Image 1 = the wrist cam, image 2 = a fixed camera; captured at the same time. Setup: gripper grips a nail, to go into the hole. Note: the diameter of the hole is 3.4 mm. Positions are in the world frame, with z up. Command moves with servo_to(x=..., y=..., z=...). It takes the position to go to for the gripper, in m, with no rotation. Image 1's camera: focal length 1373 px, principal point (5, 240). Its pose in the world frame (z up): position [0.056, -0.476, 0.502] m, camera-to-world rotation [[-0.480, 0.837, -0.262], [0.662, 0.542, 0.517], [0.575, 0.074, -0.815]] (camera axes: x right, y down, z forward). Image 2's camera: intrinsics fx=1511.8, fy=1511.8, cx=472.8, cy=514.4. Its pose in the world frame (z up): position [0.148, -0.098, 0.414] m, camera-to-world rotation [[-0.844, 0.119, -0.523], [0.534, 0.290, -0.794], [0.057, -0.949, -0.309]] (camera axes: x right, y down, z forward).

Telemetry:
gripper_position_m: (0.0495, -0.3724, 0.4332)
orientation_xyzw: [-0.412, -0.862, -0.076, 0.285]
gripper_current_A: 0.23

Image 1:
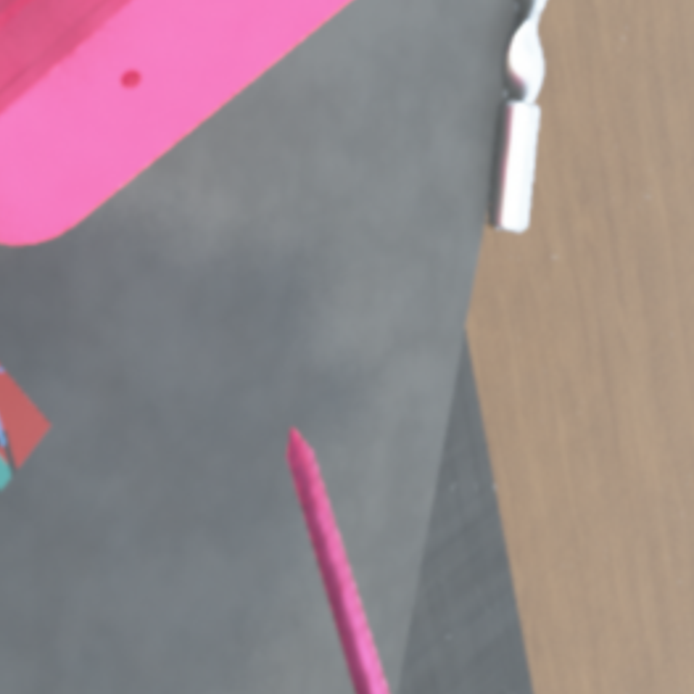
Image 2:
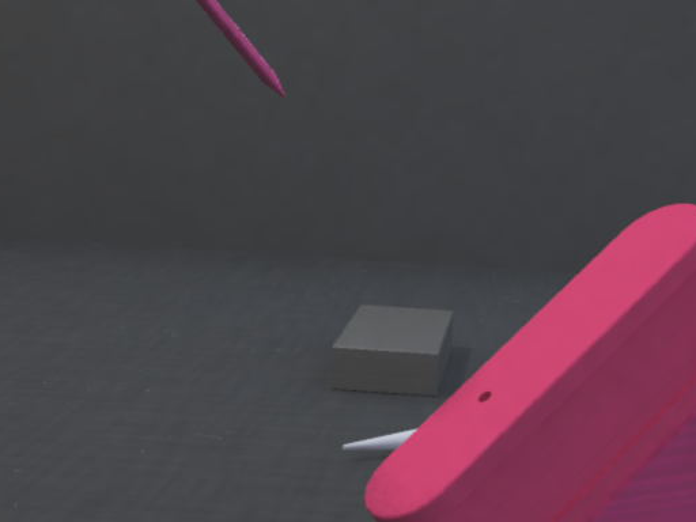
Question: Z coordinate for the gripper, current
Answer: 0.4332
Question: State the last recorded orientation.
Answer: [-0.412, -0.862, -0.076, 0.285]
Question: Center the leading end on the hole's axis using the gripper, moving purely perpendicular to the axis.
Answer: servo_to(x=0.0499, y=-0.3719, z=0.4329)
